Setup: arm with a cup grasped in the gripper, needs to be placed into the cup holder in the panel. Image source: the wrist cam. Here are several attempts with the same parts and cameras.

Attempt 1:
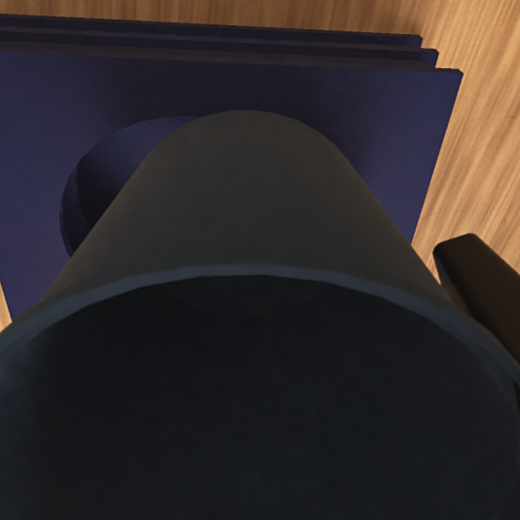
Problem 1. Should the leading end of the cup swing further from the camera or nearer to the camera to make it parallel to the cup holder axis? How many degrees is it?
Nearer, 5°
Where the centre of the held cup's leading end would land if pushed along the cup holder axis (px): [244, 210]

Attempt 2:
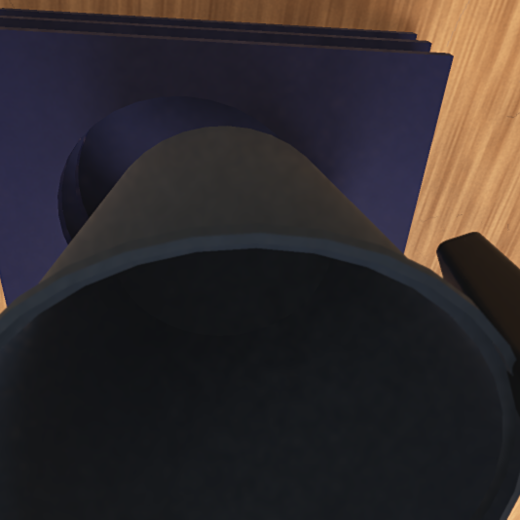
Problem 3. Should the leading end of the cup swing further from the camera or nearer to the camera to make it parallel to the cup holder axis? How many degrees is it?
Nearer, 5°
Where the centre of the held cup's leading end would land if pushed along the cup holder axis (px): [224, 221]

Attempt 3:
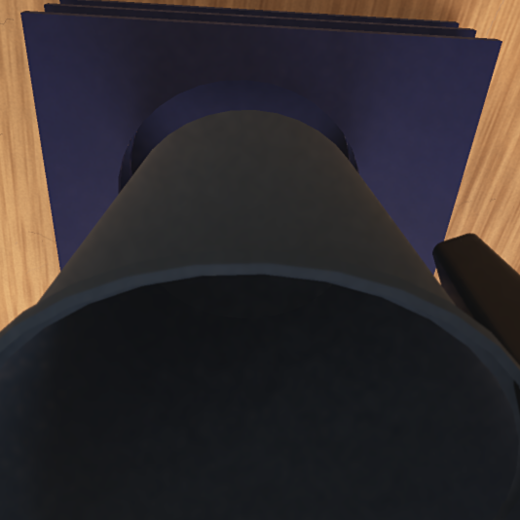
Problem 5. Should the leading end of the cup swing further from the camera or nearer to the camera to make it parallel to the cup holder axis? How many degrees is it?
0°
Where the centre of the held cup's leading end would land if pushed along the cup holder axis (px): [246, 193]

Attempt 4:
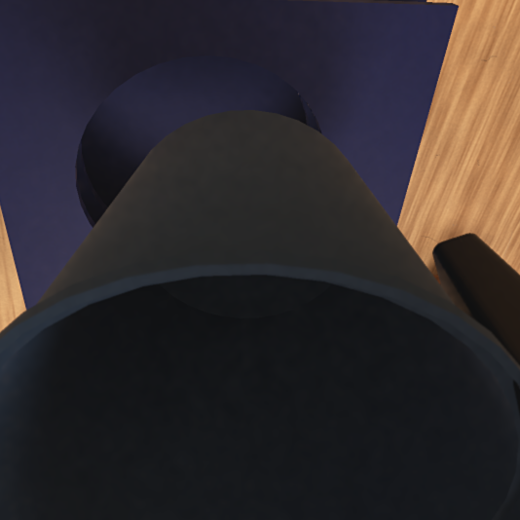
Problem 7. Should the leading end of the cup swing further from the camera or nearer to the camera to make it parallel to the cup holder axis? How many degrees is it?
Nearer, 7°
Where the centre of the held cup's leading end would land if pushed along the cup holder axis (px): [233, 187]

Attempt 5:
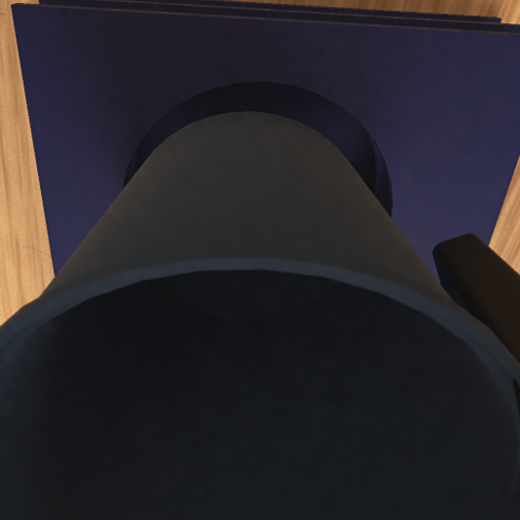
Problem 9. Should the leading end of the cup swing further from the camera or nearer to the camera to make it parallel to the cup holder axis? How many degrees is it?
0°
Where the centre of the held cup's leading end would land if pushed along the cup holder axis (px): [246, 221]

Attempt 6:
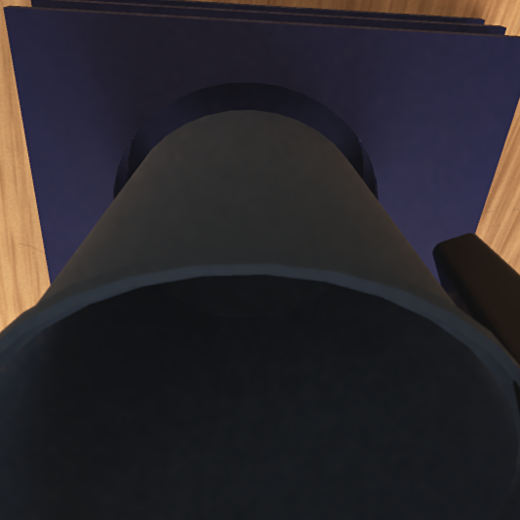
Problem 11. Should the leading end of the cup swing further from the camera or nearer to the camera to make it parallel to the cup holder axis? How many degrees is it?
0°
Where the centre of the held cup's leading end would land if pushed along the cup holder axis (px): [245, 214]

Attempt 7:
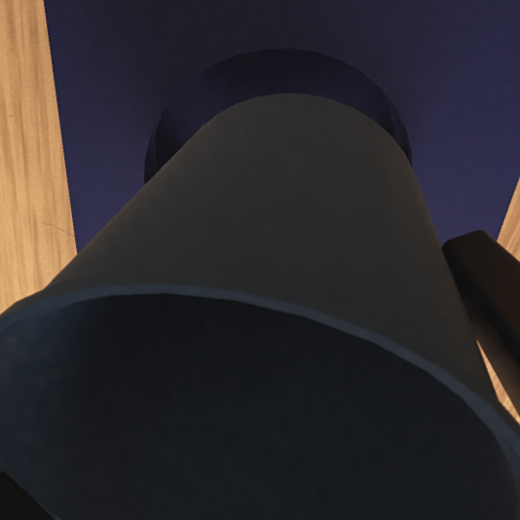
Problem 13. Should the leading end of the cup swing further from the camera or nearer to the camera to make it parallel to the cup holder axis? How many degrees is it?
Further, 3°
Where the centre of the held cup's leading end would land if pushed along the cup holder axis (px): [289, 195]

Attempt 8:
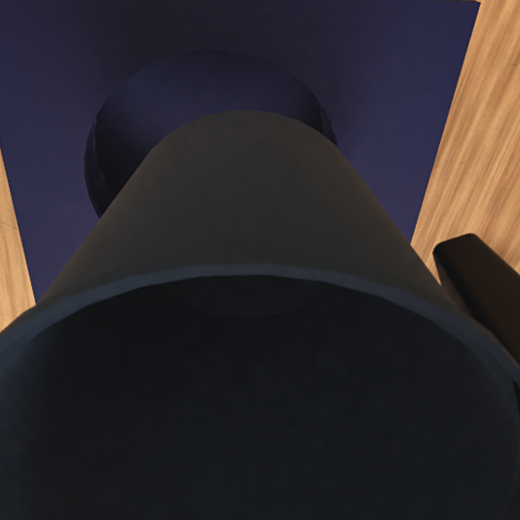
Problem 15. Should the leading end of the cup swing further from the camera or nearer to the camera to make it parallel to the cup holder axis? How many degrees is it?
Nearer, 4°
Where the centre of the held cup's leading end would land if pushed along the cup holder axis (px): [239, 192]
